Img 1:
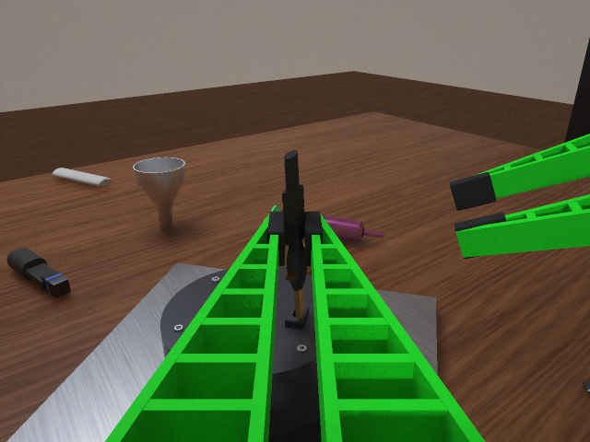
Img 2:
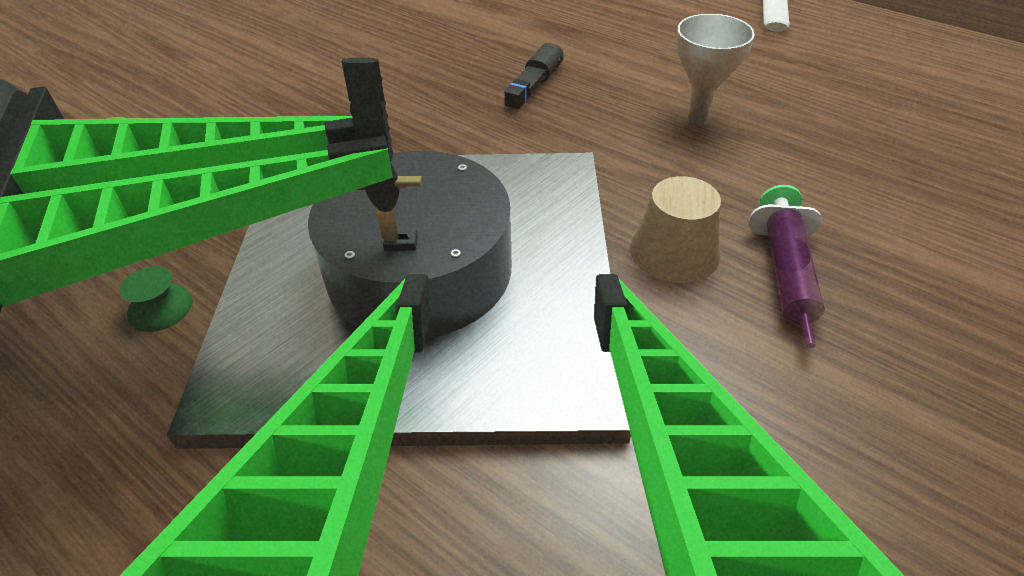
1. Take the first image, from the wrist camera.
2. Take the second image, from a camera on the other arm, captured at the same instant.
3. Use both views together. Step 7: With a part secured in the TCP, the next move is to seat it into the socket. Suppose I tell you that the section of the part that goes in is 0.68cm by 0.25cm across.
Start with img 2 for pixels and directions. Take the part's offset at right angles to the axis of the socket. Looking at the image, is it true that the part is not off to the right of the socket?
Yes
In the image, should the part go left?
No
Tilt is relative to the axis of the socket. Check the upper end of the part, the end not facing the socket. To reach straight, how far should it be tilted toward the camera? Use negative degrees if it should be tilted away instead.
3°
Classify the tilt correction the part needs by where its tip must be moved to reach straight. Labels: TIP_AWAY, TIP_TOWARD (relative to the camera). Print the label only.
TIP_AWAY
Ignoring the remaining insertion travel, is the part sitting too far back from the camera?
No.
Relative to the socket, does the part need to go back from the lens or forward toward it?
Back from the lens, 1.2 mm.
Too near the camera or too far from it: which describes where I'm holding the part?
Too near the camera.
